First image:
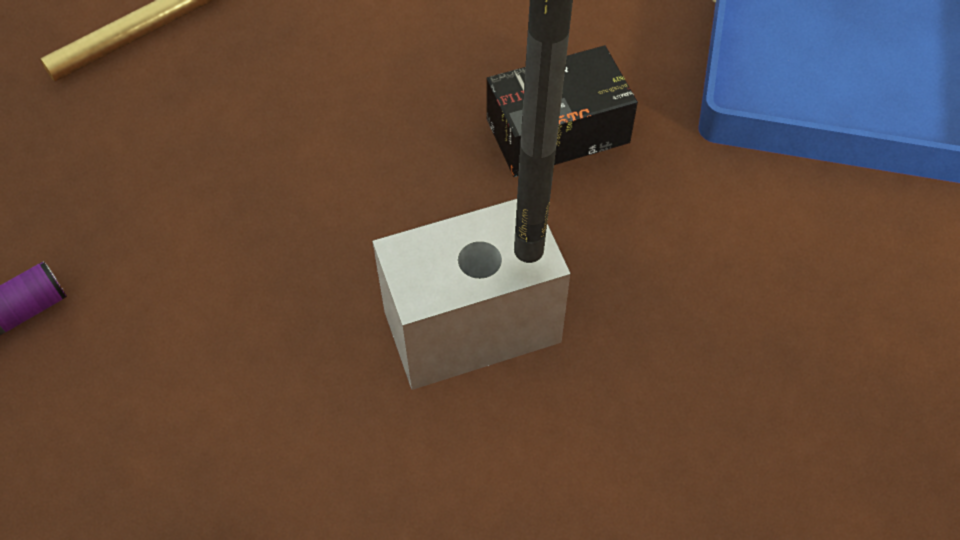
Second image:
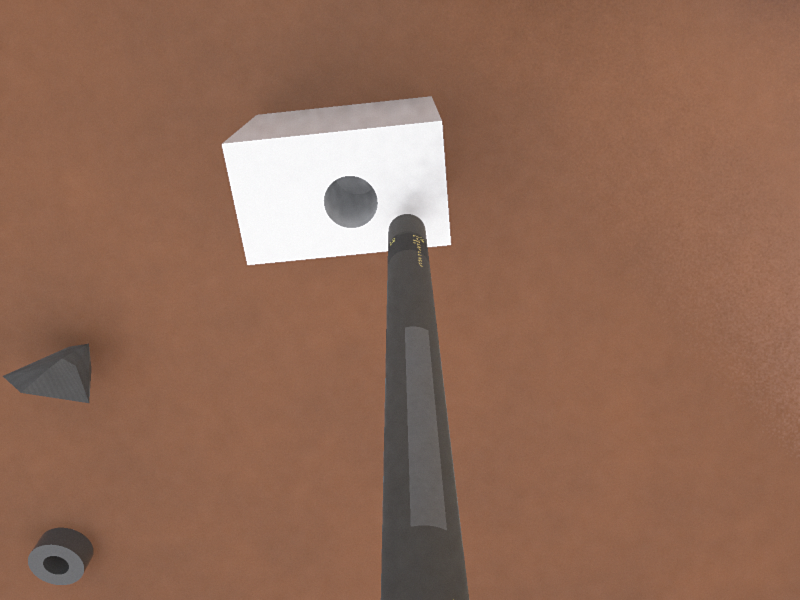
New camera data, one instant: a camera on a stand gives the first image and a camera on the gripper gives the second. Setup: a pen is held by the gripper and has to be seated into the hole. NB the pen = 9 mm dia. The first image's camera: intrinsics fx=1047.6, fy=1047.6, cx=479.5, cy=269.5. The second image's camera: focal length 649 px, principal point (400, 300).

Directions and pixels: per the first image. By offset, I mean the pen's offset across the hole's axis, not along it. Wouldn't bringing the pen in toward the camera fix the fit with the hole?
No
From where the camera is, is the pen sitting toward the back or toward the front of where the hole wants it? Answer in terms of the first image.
front
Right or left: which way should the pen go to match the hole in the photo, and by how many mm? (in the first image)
Left, 14.6 mm
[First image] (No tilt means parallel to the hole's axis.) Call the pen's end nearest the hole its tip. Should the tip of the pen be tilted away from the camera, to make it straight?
No
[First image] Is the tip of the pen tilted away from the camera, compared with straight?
Yes
